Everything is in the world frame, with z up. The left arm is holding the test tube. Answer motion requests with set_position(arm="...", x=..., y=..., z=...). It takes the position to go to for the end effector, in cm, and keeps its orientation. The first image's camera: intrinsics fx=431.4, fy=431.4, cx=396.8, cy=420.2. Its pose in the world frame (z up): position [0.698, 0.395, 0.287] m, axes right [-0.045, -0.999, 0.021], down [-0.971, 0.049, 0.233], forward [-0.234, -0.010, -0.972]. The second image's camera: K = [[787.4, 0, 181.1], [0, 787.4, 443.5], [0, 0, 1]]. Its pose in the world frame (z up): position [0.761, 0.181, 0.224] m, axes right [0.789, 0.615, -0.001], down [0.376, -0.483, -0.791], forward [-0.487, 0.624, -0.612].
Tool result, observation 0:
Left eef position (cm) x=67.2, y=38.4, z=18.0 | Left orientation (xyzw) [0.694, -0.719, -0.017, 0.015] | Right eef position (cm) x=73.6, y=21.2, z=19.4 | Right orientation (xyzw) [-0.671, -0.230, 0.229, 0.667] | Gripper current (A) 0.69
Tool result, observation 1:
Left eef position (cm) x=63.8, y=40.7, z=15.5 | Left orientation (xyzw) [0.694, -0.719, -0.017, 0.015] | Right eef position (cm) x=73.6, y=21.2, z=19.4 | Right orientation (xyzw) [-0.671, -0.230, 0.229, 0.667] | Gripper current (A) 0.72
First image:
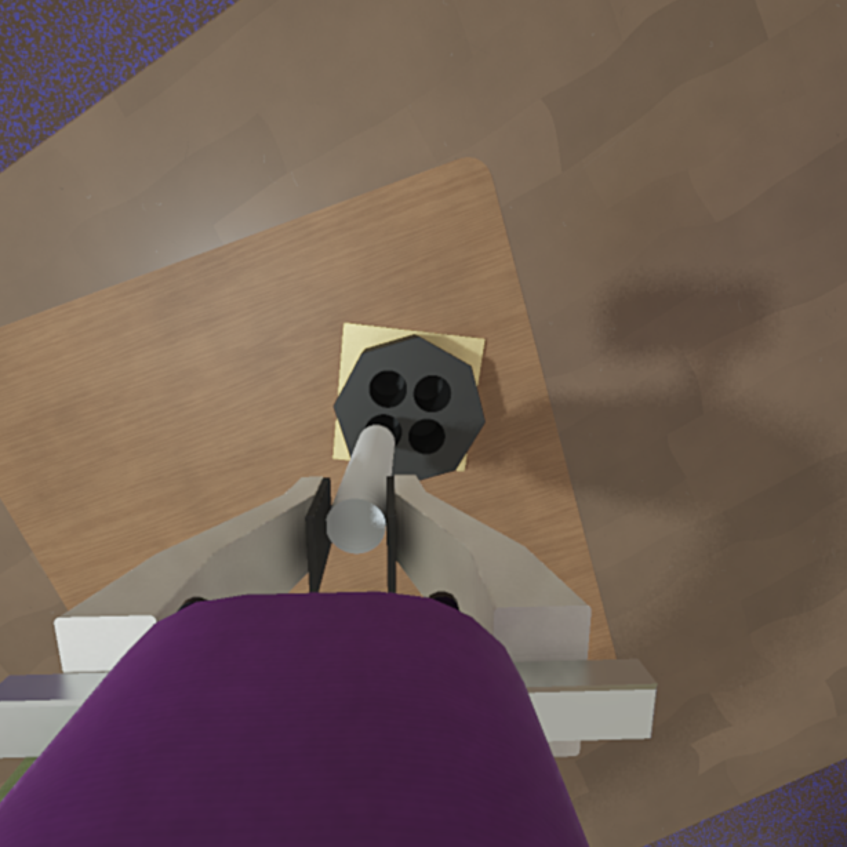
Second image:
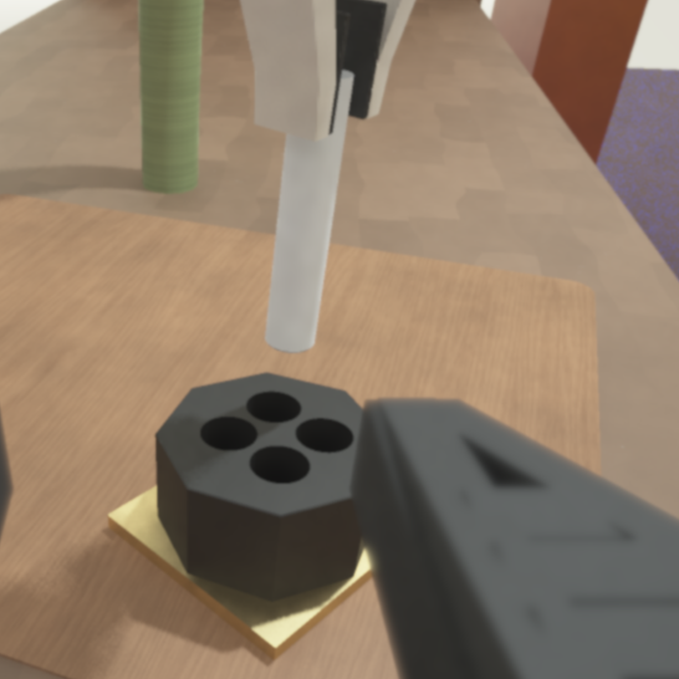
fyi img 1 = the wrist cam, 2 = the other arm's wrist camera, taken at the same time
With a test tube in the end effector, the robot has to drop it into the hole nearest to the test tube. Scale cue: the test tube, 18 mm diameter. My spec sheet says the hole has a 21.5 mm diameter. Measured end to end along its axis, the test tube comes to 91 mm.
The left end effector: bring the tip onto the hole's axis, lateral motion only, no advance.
set_position(arm="left", x=63.6, y=40.4, z=15.5)
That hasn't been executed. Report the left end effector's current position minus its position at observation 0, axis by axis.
x=-3.4, y=2.3, z=-2.5
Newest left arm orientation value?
[0.694, -0.719, -0.017, 0.015]
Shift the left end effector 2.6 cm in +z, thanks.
set_position(arm="left", x=63.8, y=40.7, z=18.1)
